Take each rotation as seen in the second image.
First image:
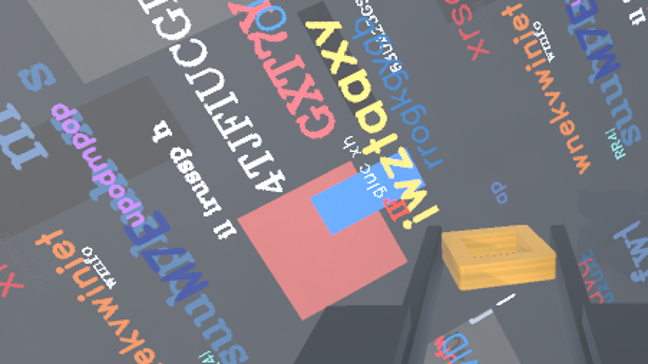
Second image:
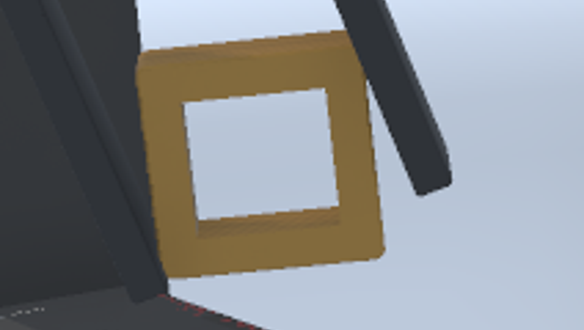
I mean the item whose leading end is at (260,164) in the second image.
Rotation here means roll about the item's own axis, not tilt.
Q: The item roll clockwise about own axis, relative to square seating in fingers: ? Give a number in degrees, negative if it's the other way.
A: 15.8
